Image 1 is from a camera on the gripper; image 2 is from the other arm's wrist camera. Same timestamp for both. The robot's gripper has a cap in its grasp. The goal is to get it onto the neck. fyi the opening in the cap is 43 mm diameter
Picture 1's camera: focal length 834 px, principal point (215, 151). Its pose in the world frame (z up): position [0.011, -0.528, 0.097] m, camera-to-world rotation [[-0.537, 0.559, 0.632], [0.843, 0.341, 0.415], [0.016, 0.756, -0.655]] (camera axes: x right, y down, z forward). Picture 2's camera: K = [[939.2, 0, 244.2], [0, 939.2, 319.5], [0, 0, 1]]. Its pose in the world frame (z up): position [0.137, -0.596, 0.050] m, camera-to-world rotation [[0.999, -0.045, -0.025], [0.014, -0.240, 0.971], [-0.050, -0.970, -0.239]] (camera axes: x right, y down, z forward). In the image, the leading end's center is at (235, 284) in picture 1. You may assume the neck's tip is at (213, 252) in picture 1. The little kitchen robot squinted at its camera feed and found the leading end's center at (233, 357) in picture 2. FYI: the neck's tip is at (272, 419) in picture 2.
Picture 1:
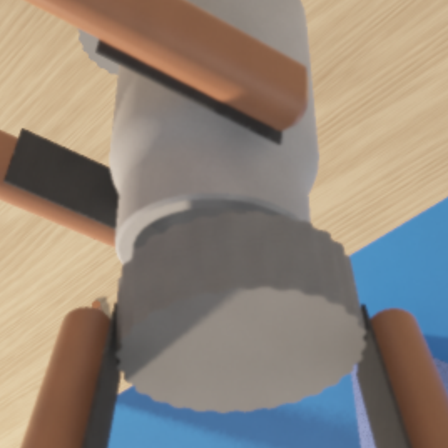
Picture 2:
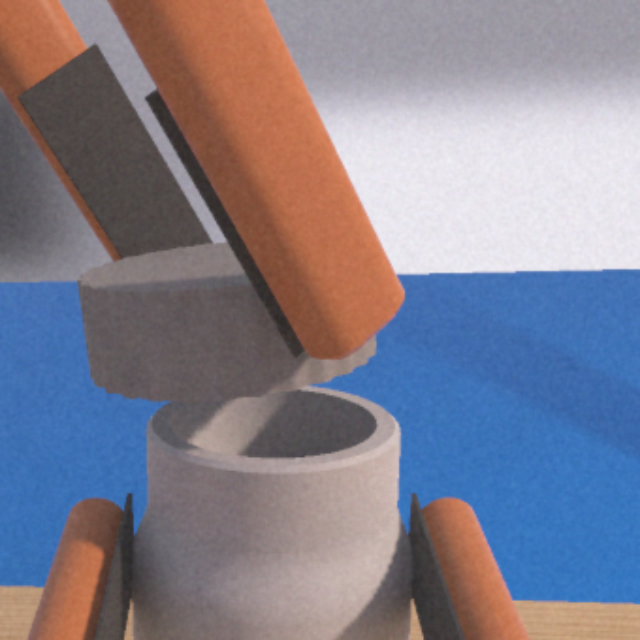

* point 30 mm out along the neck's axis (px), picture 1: (212, 386)
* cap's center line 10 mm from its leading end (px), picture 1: (239, 327)
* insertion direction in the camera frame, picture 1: [0.00, -0.79, 0.62]
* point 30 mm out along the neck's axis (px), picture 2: (274, 243)
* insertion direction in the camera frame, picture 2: [0.00, 0.97, 0.23]
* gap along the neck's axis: 11 mm
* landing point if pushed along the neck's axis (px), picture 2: (233, 417)
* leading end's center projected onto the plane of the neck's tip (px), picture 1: (234, 240)
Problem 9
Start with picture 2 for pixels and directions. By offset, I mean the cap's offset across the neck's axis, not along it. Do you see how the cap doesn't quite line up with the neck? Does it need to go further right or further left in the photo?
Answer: It needs to go further right.
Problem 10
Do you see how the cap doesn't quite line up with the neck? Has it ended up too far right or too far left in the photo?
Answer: It's ended up too far left.
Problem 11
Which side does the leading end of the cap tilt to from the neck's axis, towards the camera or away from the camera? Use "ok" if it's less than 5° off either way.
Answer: ok
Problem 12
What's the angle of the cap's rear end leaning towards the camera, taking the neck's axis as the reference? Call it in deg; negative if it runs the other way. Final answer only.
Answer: -1
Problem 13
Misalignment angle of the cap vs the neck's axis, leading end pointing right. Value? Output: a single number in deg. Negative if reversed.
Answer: 6
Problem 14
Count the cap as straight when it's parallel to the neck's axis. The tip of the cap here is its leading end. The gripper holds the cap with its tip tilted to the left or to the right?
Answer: The tip is tilted to the right.
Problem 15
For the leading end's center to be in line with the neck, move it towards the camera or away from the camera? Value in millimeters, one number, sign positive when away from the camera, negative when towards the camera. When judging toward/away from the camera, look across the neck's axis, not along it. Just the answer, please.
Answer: -1
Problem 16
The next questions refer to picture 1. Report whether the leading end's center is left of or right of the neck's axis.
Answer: right
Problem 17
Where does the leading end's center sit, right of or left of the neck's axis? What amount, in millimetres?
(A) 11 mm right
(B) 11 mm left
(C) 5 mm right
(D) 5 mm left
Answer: C
